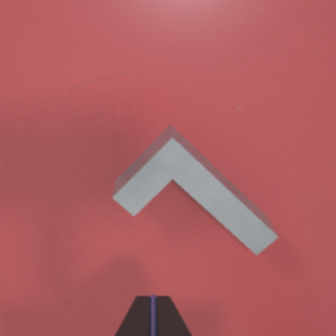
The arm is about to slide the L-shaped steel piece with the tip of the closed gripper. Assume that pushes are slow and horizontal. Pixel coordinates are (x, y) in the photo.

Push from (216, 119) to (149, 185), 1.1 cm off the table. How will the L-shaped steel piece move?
It slides, and turns counterclockwise by about 45° (seen from above).
